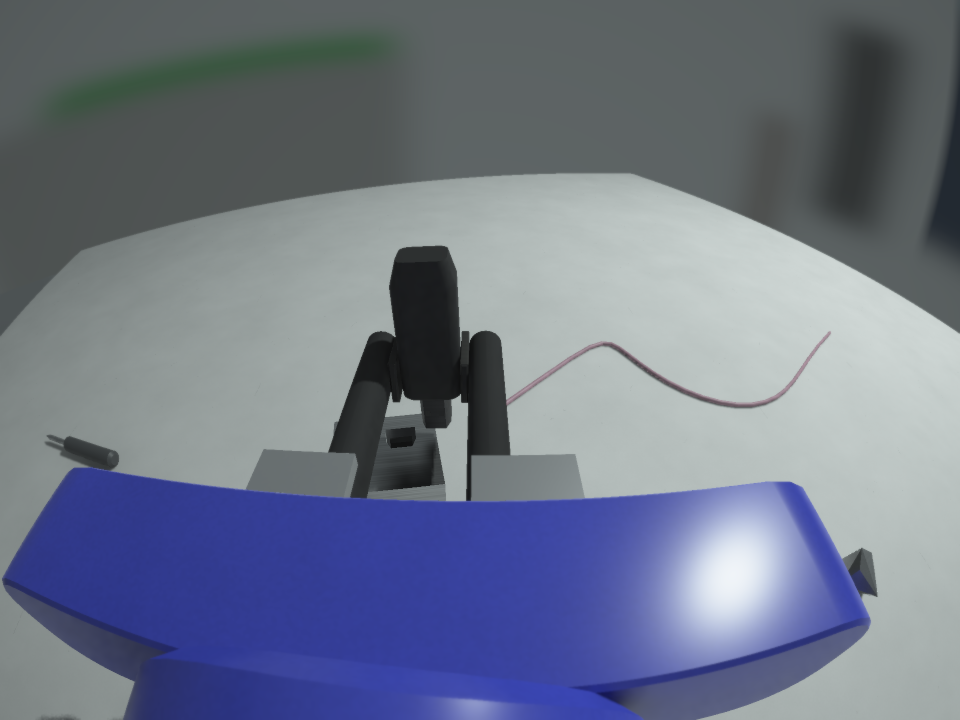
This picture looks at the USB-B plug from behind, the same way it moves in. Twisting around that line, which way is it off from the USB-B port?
Clockwise.
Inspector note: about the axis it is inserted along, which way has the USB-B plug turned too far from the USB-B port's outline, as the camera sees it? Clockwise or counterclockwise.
clockwise
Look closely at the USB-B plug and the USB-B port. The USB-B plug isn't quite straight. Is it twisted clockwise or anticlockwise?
clockwise
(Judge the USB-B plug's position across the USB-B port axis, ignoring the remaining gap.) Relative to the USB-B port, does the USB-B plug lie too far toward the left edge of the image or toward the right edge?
It lies too far toward the right edge.
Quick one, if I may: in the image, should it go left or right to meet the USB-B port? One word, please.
left
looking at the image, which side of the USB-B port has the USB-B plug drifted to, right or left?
right
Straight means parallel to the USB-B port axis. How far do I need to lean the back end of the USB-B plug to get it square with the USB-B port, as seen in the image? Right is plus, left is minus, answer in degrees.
2°
